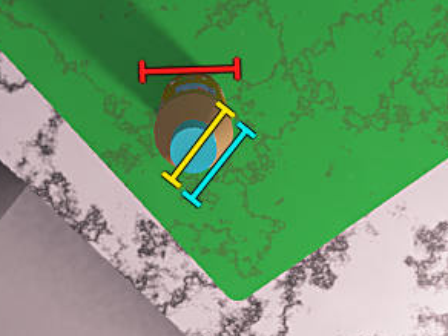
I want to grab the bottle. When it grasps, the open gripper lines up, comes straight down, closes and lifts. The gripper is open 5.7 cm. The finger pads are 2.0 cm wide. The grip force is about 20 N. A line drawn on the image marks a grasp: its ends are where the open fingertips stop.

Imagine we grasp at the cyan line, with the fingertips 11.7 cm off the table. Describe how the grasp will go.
It slips out as the fingers close.
